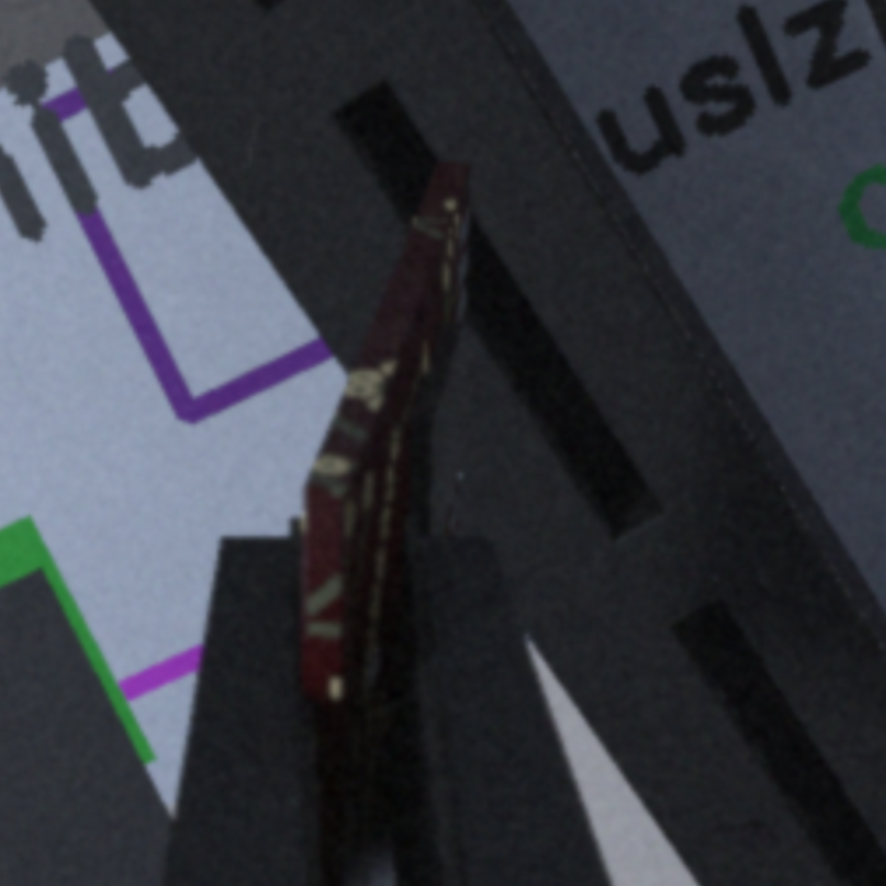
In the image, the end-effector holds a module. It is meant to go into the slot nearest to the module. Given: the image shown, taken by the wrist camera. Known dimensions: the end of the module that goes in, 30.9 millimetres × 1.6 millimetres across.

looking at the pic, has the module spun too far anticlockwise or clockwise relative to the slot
clockwise

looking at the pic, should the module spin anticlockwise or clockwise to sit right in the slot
anticlockwise

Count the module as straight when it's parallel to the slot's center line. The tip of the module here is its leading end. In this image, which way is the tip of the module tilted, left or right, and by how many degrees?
Right, 12 degrees

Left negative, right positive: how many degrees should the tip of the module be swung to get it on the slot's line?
-12°

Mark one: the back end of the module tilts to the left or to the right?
left

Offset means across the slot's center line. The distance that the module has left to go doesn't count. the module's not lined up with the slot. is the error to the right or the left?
to the left

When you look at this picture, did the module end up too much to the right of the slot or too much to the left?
left
